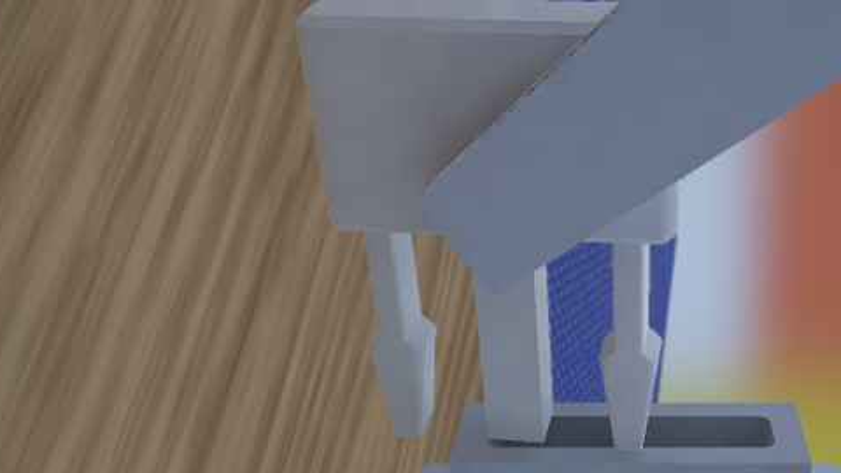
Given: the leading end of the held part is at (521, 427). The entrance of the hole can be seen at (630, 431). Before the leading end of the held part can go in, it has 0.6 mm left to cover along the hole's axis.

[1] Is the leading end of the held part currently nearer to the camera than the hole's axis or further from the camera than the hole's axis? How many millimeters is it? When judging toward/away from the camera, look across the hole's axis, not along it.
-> 1 mm further
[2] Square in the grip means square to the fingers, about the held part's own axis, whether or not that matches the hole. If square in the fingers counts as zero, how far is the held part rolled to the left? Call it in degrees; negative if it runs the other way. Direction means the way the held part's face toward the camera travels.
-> 6
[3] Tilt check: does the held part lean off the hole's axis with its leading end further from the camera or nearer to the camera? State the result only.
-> further
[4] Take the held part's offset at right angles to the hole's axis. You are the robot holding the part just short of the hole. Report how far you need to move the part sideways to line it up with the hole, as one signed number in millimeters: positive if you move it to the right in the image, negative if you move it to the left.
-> +15 mm
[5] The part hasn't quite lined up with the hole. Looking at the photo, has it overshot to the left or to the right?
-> It has overshot to the left.
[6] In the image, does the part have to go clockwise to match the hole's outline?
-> No.
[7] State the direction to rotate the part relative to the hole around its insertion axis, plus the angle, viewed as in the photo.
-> counterclockwise, 6°
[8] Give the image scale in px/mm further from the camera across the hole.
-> 3.6
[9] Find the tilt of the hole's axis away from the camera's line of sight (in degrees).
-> 62
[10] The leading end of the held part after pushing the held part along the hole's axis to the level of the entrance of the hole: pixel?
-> (521, 431)
